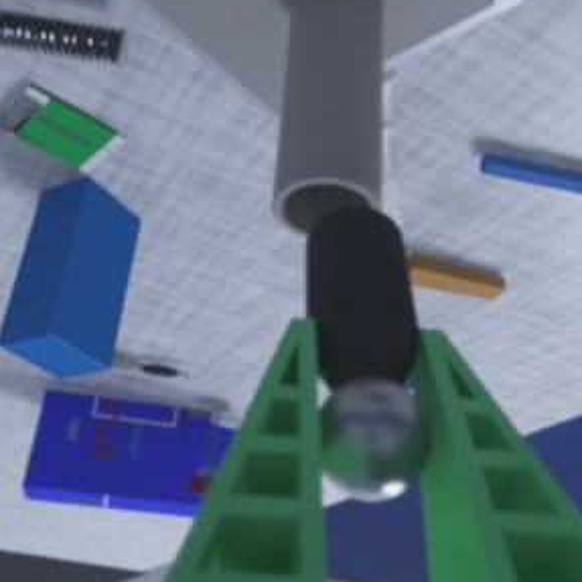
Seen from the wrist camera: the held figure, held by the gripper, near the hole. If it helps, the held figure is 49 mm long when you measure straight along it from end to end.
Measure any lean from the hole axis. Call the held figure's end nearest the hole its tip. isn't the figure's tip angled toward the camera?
no
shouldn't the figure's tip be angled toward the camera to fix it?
yes
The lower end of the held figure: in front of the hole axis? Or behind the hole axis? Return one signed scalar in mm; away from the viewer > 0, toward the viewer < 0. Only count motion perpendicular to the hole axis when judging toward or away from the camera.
-7.7
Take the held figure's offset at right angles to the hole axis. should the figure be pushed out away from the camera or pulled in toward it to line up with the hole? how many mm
pushed out away from the camera, 7.7 mm
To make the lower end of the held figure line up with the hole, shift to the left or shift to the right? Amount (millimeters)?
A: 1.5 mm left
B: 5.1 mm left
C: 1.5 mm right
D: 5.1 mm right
B
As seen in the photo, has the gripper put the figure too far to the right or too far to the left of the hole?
It has put it too far to the right.
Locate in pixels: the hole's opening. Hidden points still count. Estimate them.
(326, 211)
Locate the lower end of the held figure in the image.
(354, 246)
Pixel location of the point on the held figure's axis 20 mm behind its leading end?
(361, 324)
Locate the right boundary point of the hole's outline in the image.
(372, 213)
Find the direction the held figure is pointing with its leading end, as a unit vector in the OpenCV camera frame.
[-0.02, -0.59, 0.81]
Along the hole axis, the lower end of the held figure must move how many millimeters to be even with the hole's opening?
12.3 mm
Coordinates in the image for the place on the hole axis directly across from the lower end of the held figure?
(323, 268)
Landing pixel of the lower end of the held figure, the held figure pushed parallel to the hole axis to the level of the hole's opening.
(356, 186)
